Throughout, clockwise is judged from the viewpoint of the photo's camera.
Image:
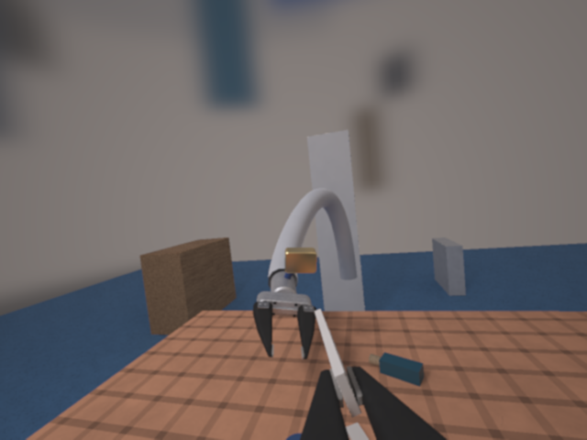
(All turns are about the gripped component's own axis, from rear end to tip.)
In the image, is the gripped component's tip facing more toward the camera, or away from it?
away

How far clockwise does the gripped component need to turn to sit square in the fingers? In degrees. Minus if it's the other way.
17

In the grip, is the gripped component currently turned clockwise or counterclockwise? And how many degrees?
17° counterclockwise
